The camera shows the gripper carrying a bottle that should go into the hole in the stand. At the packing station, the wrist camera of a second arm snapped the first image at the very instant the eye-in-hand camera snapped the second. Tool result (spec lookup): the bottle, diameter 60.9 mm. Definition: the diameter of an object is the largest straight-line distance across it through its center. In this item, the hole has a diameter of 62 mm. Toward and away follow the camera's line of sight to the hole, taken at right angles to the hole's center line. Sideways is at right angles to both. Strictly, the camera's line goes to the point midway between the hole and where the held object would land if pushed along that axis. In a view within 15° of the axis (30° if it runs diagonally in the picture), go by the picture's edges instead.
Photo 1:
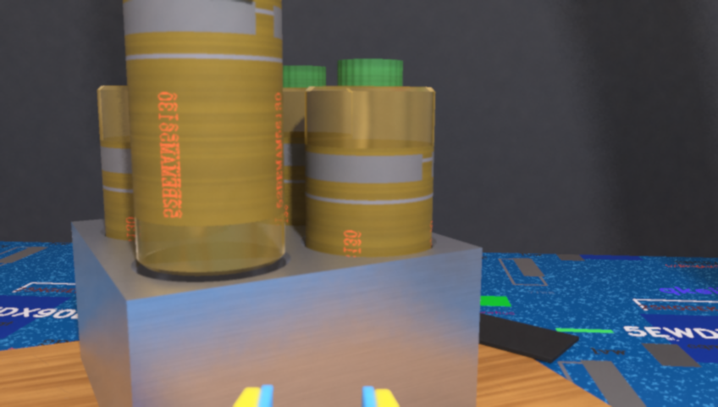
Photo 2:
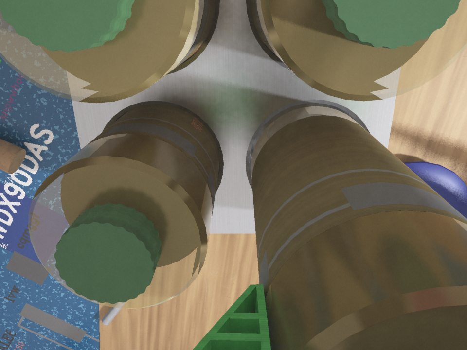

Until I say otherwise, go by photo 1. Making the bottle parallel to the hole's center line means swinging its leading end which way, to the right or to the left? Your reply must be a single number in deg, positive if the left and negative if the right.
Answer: 0
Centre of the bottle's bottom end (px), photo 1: (213, 256)
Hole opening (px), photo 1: (213, 259)
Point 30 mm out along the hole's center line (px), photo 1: (210, 189)
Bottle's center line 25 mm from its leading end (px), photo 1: (211, 198)
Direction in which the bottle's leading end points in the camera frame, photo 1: [-0.01, 0.99, 0.17]
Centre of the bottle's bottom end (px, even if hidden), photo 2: (310, 164)
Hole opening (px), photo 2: (309, 163)
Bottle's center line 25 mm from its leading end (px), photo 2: (319, 184)
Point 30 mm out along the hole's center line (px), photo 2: (321, 188)
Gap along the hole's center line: 1.3 mm
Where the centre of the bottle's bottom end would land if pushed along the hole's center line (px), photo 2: (309, 163)
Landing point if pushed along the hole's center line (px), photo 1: (213, 259)
